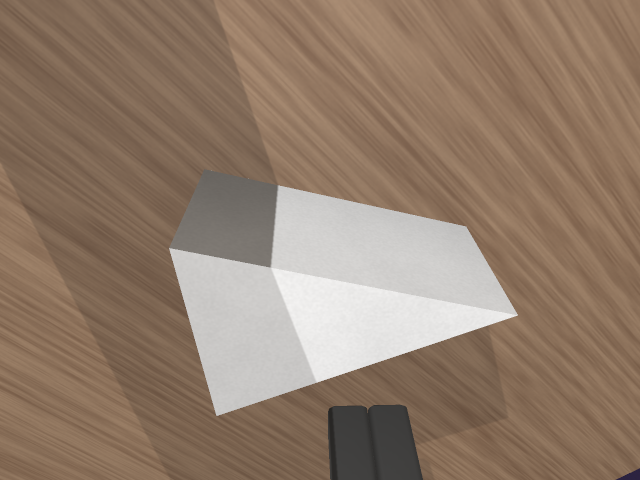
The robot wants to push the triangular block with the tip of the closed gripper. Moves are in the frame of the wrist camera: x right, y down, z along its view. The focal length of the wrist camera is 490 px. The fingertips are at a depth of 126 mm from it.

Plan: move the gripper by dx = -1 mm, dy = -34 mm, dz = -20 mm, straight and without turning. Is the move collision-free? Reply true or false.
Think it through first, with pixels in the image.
Path of the gripper's tip: (366, 415) to (371, 290)
Height above the table: 31 mm to 31 mm
After 16 mm, a finger hits the triangular block at (333, 376).
Answer: false
